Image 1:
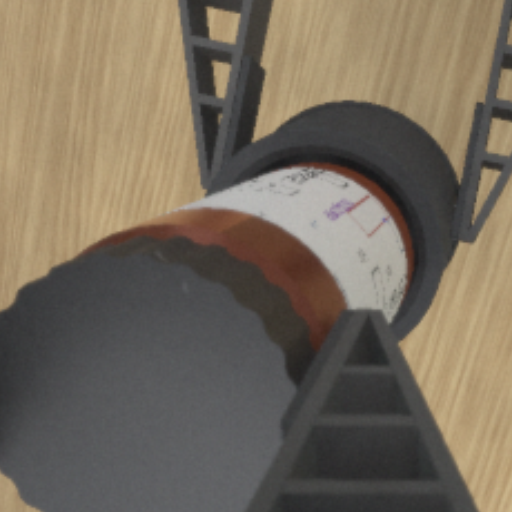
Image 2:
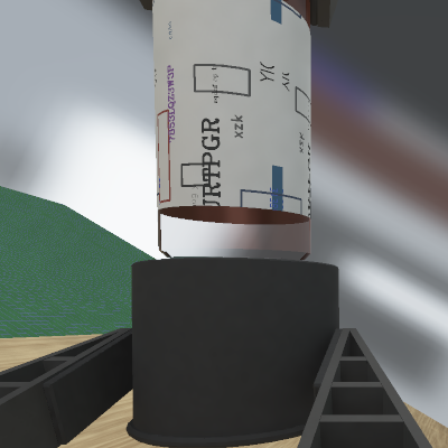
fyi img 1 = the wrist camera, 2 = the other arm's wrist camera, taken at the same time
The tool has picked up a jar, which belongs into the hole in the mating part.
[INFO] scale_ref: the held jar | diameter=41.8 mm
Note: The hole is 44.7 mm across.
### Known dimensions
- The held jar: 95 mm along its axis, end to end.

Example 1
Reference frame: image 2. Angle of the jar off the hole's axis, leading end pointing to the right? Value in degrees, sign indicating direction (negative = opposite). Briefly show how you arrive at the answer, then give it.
Leading end at (238, 259)
50 mm back along its center line: (236, 85)
If it were straight, that would be at (236, 90)
The difference has a component of 0.1 px to the left
At about 3.68 px/mm, that's 0.1 / 3.68 = 0.0 mm
Its tail end leans asin(0.0 / 50) = 0° that way
=> 0

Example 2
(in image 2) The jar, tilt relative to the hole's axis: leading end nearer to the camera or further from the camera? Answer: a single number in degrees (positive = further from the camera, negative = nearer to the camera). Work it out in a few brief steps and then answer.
Leading end at (238, 259)
50 mm back along its center line: (236, 85)
If it were straight, that would be at (236, 90)
The difference has a component of 5.3 px nearer to the camera
At about 1.56 px/mm, that's 5.3 / 1.56 = 3.4 mm
Its tail end leans asin(3.4 / 50) = 4° that way, so its leading end points further from the camera
=> 4
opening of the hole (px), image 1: (319, 251)
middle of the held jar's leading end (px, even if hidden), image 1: (322, 254)
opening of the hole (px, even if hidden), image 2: (242, 267)
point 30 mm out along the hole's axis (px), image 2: (241, 165)
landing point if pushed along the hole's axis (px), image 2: (238, 267)
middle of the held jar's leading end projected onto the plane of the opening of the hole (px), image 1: (324, 251)
